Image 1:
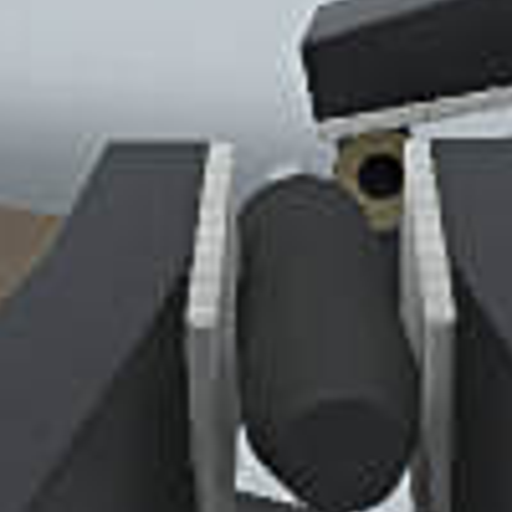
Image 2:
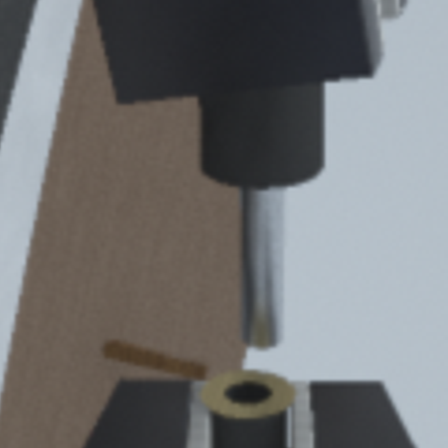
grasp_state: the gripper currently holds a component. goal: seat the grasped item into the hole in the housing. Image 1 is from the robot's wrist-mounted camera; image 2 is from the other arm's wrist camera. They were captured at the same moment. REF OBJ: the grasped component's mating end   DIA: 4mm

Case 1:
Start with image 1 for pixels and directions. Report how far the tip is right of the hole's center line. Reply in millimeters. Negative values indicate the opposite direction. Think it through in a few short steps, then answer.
Tip at [290, 183], hole at [381, 176]
Gap along the axis ≈ 1.0 mm
Pushed straight in, it lands at [290, 180]
Its miss has a component of 90.4 px left
Scale that way ≈ 11.62 px/mm
Offset = 90.4 / 11.62 = 7.8 mm
Answer: -7.8

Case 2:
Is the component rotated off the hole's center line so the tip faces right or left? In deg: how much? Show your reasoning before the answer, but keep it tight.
Tip at [290, 183]
50 mm back along its center line: [331, 398]
If it were straight, that would be at [296, 409]
The difference has a component of 36.6 px right
At about 16.98 px/mm, that's 36.6 / 16.98 = 2.2 mm
Its back end leans asin(2.2 / 50) = 3° that way, so its tip points left
Answer: left, 3°

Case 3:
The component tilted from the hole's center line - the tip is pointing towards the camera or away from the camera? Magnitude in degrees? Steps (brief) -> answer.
Tip at [290, 183]
50 mm back along its center line: [331, 398]
If it were straight, that would be at [296, 409]
The difference has a component of 6.5 px towards the camera
At about 15.61 px/mm, that's 6.5 / 15.61 = 0.4 mm
Its back end leans asin(0.4 / 50) = 0° that way
Answer: 0°
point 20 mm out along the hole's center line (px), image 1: [395, 246]
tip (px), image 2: [262, 343]
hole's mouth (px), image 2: [248, 393]
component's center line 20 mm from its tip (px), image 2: [262, 143]
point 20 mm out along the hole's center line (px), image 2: [245, 182]
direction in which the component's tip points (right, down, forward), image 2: [0.00, 0.87, 0.50]
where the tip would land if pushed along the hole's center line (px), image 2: [262, 352]

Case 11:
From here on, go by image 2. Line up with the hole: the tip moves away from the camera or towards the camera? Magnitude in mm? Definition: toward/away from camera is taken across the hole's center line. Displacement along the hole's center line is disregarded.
towards, 7.7 mm

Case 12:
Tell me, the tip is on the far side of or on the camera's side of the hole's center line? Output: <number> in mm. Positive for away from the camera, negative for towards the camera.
7.7
